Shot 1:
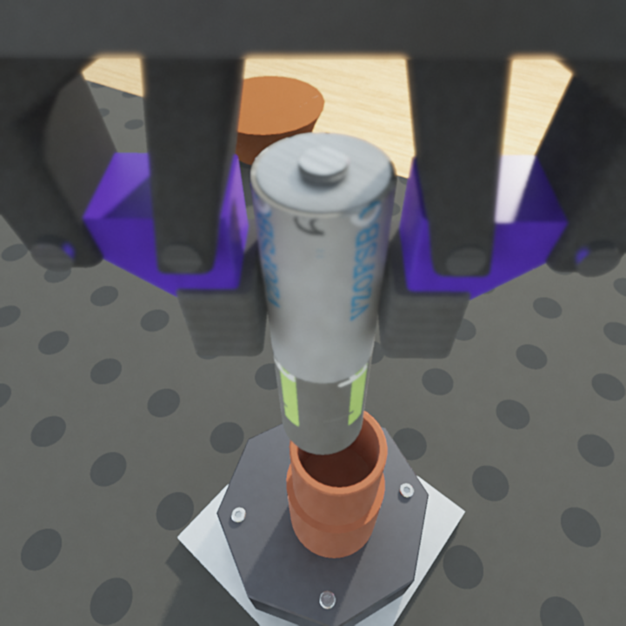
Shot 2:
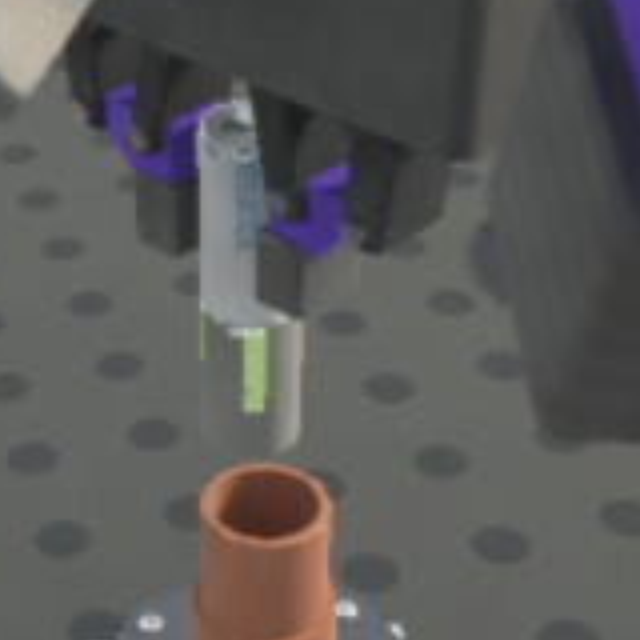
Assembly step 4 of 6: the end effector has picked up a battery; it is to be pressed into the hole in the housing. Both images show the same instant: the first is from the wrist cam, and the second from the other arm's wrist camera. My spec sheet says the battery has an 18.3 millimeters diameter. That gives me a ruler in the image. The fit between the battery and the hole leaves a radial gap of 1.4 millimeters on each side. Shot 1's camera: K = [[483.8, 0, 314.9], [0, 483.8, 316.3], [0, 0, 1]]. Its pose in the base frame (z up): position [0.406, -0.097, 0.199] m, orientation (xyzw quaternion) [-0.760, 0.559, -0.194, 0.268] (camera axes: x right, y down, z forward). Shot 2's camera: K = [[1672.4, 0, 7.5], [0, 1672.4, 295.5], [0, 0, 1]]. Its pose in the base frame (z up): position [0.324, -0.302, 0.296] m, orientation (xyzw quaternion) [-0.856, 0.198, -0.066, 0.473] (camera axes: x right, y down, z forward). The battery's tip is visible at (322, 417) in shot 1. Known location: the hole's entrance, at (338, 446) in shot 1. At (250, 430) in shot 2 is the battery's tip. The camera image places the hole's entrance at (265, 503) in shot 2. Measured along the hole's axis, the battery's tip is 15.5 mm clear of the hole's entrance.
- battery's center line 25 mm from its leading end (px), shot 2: (251, 320)
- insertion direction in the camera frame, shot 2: [0.07, 0.84, 0.54]
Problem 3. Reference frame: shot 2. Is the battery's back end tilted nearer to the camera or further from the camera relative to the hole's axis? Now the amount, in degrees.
1 deg further
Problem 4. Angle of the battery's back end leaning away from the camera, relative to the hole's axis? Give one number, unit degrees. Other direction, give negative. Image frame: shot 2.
1
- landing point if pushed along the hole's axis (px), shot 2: (249, 493)
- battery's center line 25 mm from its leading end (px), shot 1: (322, 354)
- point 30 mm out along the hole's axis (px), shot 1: (342, 384)
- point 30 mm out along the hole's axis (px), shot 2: (266, 377)
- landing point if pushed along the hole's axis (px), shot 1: (322, 445)
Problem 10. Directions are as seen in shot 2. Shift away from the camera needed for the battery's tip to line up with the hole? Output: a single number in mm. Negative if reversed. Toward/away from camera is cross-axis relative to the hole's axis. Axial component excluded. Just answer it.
-2.8
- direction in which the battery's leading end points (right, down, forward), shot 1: [0.01, 0.63, 0.77]
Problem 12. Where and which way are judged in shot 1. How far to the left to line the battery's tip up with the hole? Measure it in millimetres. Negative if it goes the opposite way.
-4.1
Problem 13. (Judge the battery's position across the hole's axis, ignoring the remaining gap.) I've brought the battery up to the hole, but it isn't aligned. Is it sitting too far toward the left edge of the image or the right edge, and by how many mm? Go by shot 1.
The left edge, 4.1 mm
